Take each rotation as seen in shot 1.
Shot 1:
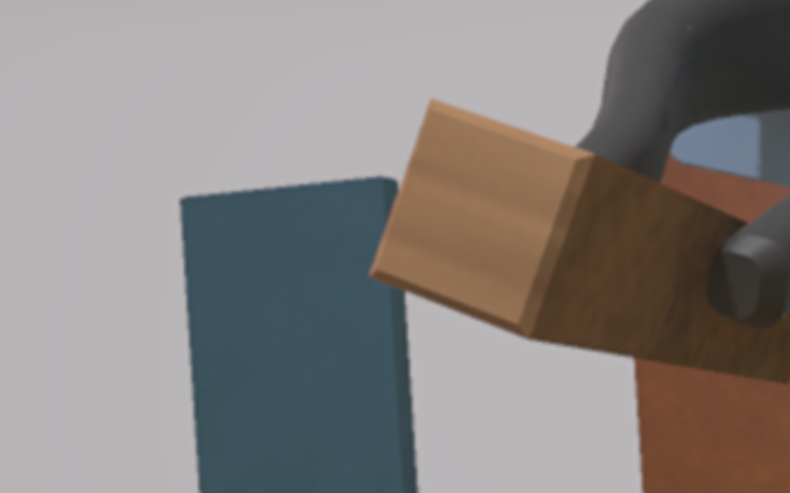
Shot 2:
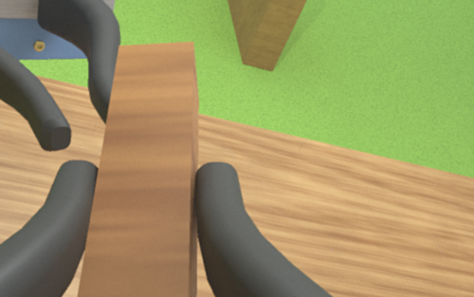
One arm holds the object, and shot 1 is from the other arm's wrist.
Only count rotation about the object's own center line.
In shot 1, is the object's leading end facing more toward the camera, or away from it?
Toward

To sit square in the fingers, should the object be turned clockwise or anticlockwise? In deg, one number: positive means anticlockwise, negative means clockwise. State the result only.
6

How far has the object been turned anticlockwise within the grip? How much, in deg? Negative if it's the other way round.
-6
